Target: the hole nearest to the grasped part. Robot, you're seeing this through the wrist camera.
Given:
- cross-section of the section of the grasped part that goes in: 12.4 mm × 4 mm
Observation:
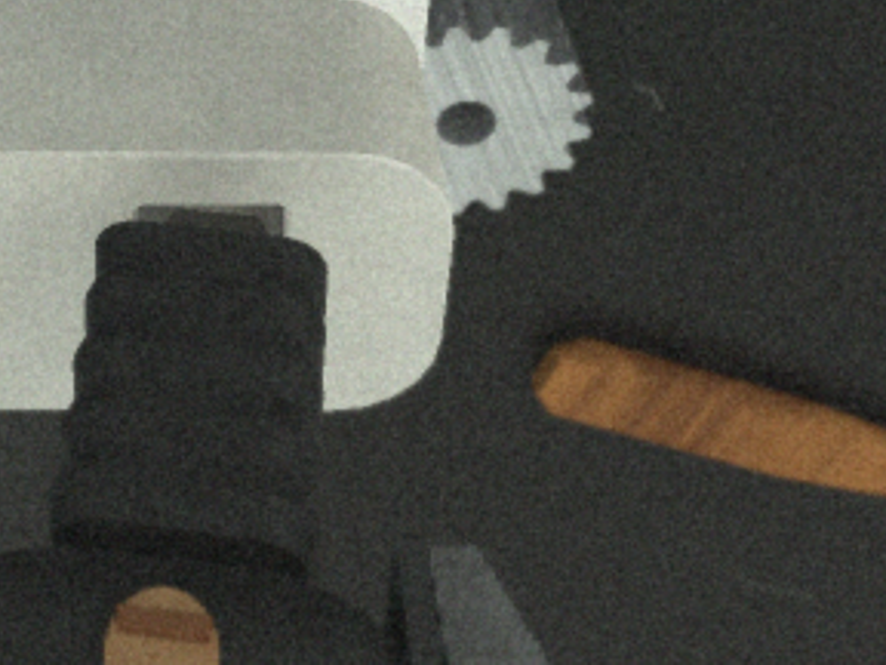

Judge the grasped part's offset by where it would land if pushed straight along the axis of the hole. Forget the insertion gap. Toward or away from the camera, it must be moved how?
Away from the camera

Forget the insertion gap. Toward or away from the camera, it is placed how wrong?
Too much toward the camera

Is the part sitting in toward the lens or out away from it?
in

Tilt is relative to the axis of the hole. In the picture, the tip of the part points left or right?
right

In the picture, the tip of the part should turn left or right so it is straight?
left

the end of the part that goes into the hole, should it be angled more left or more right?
left

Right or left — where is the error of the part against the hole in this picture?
Right

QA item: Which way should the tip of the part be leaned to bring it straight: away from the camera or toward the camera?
The tip should be leaned 3° away from the camera.

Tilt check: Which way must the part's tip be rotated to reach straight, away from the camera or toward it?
The tip must be rotated 3° away from the camera.
